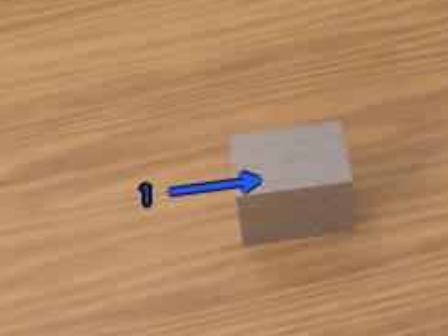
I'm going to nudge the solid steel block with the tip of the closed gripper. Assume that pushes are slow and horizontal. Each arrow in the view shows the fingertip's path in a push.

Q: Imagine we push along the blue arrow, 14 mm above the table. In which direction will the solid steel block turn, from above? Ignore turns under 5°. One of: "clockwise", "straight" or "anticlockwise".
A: straight
